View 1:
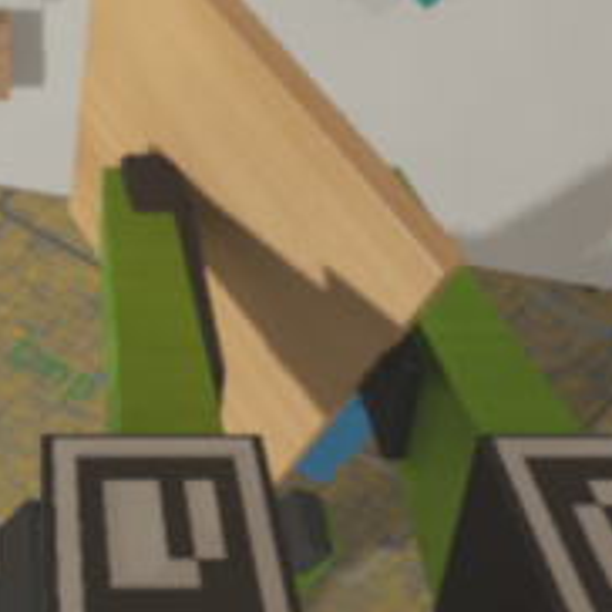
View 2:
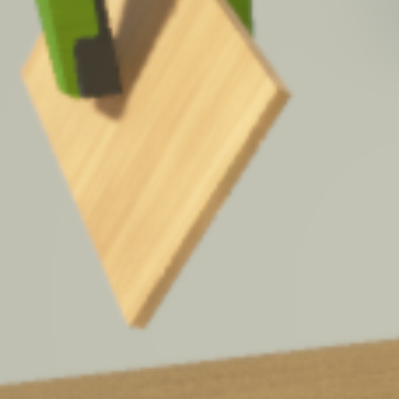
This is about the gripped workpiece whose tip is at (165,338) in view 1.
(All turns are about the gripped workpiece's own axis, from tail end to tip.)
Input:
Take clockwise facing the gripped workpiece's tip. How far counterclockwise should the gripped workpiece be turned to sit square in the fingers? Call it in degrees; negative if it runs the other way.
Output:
31
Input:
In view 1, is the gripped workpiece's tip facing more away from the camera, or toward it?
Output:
Away
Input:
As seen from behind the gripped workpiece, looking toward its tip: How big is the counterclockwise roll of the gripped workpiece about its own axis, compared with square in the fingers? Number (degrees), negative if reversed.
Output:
31
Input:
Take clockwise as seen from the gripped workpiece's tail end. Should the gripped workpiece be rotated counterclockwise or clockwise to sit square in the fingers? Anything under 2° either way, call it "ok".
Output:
Clockwise
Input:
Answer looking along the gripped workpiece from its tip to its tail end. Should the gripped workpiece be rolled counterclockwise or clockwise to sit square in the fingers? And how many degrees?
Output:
31° counterclockwise
